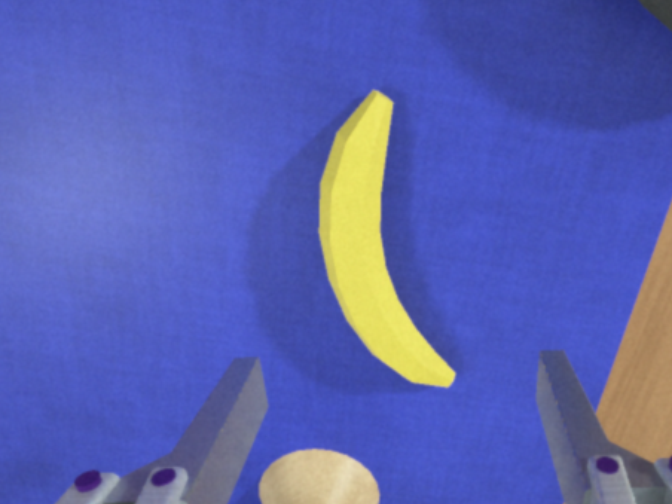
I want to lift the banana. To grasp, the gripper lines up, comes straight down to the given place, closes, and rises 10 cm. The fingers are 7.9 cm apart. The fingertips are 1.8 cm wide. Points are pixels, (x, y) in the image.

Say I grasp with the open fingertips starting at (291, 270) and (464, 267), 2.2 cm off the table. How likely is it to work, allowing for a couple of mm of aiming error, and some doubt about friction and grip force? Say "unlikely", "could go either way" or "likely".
could go either way
